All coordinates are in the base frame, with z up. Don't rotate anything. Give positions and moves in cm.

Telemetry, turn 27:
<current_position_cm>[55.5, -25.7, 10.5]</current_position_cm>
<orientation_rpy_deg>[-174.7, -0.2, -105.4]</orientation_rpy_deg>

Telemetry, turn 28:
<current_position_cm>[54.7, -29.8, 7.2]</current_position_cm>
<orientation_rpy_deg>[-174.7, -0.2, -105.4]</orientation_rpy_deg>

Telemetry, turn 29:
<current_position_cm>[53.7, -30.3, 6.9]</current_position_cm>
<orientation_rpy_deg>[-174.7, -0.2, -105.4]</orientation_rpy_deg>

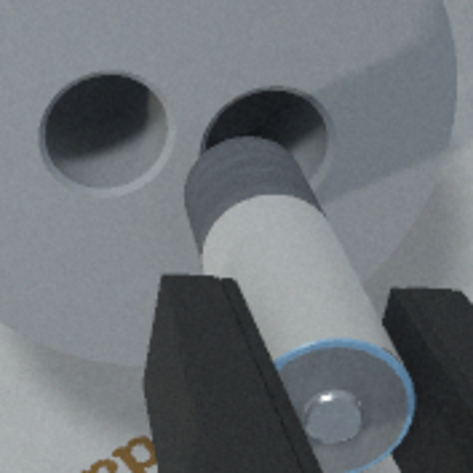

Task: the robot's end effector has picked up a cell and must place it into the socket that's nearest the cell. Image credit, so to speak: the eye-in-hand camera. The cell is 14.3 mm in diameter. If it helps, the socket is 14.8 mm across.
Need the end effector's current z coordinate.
6.9 cm

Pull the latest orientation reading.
[-174.7, -0.2, -105.4]

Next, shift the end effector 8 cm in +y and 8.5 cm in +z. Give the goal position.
[53.7, -22.3, 15.4]
